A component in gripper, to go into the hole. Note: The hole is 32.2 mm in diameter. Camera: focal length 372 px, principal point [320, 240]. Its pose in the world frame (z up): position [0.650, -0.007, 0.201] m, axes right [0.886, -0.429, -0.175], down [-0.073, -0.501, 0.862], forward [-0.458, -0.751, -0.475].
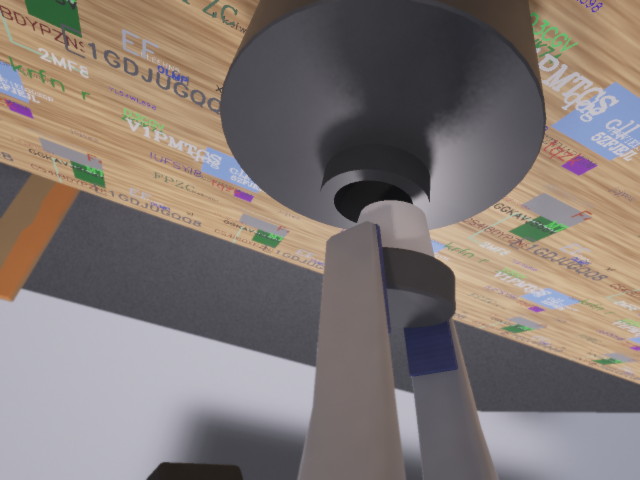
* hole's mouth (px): [372, 205]
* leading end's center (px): [392, 218]
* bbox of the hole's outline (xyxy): [333, 180, 413, 226]
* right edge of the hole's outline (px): [413, 209]
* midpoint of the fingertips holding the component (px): [390, 262]
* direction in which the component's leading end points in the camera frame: [0.14, -0.89, 0.44]
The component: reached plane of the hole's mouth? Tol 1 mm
no
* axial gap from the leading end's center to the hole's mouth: 8.9 mm
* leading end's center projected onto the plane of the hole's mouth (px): [394, 199]
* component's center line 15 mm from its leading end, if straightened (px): [388, 253]
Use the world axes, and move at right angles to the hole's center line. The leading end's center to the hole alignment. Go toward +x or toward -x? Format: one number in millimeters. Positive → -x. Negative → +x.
+9.6
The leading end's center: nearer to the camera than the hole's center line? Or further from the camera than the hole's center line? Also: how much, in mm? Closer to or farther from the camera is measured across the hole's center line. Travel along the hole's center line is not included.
nearer, 5.7 mm
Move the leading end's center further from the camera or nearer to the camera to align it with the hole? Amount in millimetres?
further, 5.7 mm
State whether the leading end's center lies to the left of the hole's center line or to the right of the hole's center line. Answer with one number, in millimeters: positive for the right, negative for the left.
+8.1
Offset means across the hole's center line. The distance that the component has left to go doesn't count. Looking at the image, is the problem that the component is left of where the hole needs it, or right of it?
It's right of it.
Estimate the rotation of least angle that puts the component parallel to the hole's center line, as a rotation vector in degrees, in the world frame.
[-3, -1, 0]
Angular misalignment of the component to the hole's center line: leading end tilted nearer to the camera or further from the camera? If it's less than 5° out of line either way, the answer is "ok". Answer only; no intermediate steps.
ok
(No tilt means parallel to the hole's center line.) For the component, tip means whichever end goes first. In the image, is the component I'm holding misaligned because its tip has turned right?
No
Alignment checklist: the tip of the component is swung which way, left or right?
left
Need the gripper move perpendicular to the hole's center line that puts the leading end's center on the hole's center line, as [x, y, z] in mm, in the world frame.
[-9.6, -2.4, 0.0]
